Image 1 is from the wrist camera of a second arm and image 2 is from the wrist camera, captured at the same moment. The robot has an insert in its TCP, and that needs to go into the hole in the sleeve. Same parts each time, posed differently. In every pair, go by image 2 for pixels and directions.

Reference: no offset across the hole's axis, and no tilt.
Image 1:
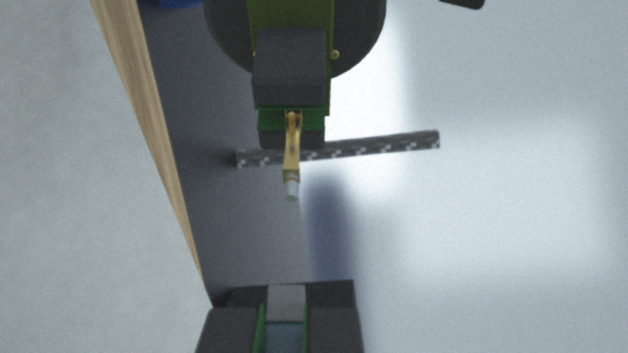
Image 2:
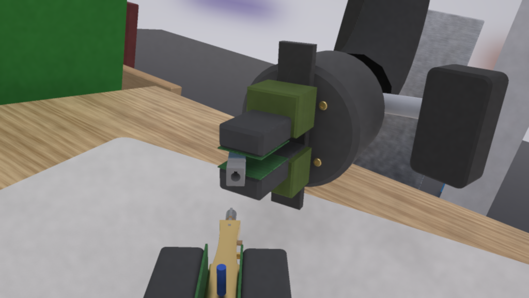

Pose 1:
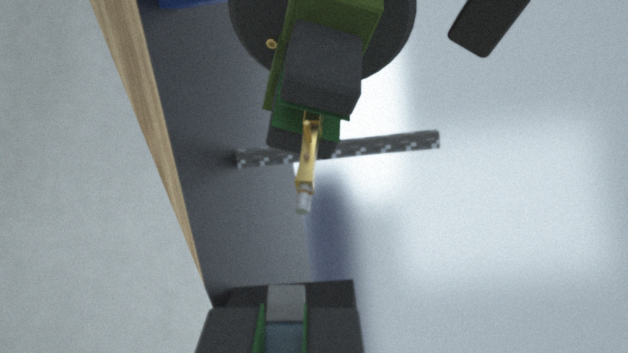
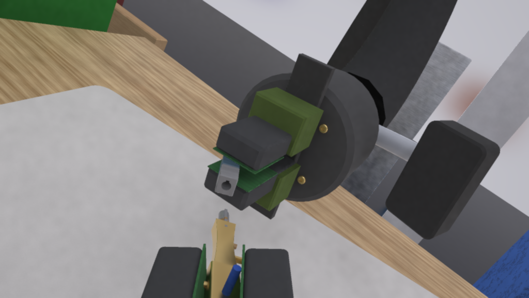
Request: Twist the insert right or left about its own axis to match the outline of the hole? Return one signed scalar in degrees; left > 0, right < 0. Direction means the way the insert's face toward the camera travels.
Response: 5
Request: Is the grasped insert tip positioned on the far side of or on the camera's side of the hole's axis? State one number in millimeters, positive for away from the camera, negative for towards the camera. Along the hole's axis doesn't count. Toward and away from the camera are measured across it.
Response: -3.1
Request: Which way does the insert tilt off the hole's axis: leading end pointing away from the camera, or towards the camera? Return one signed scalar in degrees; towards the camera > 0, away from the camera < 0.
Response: -5
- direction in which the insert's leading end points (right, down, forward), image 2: [-0.09, -0.37, 0.92]

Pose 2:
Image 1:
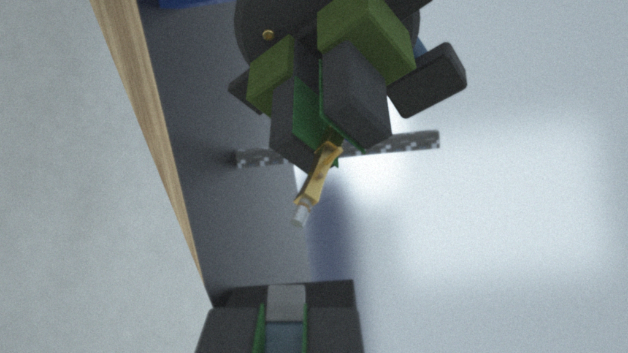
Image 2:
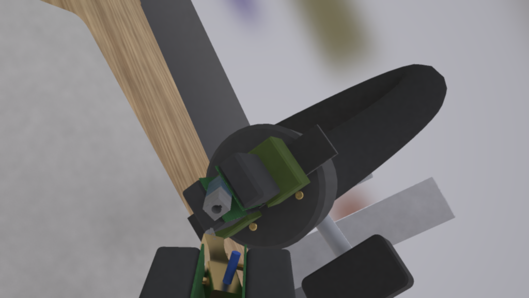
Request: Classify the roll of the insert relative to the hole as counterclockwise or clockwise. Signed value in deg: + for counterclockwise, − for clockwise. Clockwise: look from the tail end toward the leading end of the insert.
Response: 32
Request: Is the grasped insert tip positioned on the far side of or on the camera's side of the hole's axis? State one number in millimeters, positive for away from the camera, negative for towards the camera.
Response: -2.9
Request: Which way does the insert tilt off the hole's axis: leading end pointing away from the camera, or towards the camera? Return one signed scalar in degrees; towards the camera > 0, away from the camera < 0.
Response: -16
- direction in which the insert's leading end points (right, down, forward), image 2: [-0.22, -0.14, 0.96]
